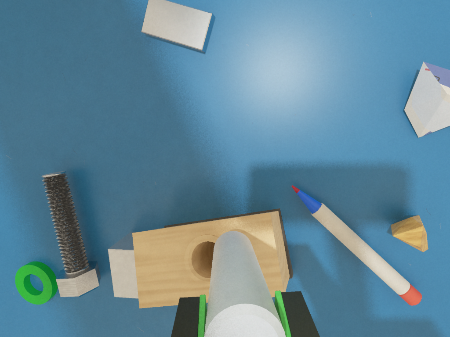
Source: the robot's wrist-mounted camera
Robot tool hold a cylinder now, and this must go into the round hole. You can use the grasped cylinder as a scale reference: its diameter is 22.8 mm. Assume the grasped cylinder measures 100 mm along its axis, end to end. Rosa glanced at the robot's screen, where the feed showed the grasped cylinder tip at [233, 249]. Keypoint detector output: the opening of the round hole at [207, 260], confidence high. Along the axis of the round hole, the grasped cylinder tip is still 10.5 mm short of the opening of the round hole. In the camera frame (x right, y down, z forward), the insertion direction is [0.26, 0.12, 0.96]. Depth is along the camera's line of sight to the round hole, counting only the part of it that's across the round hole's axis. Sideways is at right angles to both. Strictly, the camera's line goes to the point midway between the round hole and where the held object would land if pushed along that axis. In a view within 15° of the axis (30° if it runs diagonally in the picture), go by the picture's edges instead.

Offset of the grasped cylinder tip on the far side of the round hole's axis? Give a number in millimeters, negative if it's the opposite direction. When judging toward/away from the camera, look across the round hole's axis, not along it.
-21
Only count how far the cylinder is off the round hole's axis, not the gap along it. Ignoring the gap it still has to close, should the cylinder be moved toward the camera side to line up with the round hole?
No
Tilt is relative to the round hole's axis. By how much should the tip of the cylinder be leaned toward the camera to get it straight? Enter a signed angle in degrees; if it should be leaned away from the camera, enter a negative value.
10°
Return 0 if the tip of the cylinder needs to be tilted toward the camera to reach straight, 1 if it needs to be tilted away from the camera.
0
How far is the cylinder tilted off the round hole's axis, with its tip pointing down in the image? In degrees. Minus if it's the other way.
-14
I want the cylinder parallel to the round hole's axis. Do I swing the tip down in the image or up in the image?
down
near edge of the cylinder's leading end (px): [246, 241]
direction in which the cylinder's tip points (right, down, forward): [-0.01, 0.01, 1.00]
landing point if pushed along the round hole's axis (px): [237, 247]
